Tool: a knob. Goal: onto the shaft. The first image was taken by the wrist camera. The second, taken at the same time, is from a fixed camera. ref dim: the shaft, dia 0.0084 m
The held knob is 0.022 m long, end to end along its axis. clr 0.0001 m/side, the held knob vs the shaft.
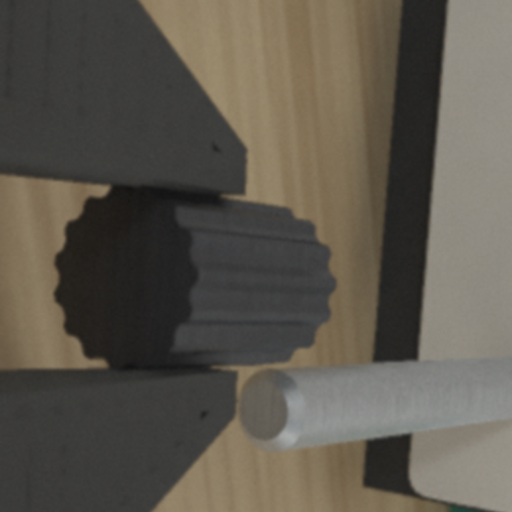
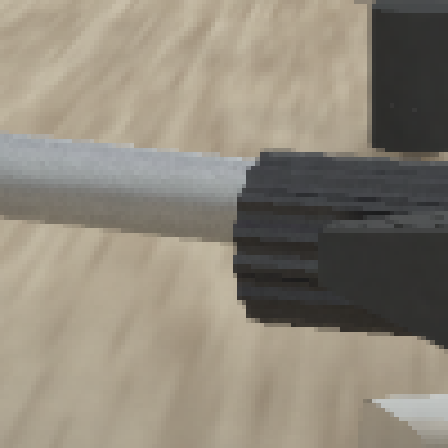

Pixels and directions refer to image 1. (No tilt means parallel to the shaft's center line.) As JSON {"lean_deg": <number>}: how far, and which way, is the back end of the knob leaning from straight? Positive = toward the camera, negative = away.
{"lean_deg": 2}
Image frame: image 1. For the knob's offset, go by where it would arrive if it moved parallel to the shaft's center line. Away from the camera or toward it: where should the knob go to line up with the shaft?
Away from it
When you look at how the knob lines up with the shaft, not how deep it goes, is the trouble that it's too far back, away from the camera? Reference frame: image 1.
No
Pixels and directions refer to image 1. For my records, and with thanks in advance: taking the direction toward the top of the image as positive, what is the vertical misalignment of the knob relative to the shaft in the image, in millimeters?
+12.5 mm
